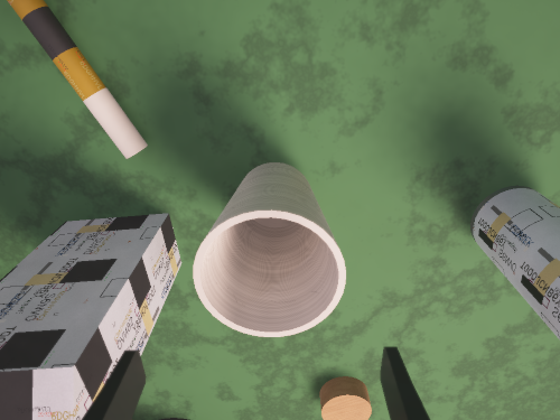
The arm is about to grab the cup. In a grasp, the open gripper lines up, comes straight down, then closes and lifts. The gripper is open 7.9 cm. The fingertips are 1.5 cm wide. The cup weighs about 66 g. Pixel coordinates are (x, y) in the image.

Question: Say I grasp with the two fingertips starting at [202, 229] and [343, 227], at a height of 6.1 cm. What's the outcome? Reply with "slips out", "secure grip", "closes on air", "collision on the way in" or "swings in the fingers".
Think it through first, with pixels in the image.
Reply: Way in: clear.
The fingers overlap it by 4.0 cm from their tips.
Width at the pads: 7.2 cm
Once gripped, the pads press on it head-on.
Weight: about 66 g
Center of mass: [273, 229], 0.7 cm horizontally from the middle of where it's gripped
The pads can hold that.
Answer: secure grip
